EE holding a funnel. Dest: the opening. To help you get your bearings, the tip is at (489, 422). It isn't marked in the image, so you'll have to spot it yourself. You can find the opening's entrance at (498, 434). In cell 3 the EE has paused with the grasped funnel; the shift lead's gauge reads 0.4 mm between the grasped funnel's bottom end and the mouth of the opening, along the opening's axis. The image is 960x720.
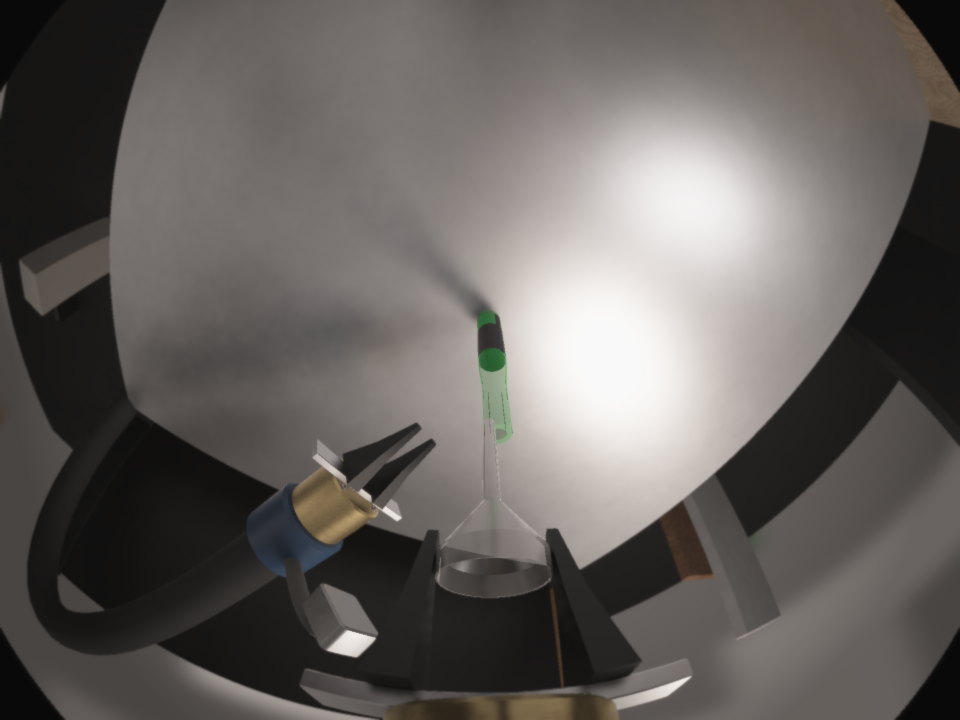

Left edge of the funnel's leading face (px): (483, 423)
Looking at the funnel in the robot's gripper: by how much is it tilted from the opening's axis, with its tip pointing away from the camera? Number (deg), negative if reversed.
1
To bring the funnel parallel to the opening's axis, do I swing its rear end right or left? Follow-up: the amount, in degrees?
Right, 1°
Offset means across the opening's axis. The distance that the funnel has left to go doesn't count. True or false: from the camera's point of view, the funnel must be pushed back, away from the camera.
True
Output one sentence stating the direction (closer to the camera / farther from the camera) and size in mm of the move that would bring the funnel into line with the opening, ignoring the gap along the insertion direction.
Move it 9 mm farther from the camera.
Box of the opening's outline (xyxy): [490, 428, 506, 439]
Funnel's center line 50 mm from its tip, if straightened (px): (493, 505)
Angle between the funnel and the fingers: 14°
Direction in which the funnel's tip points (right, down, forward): [0.00, -0.53, 0.85]
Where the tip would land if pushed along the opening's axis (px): (488, 422)
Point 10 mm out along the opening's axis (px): (499, 448)
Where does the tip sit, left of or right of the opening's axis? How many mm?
Left, 4 mm
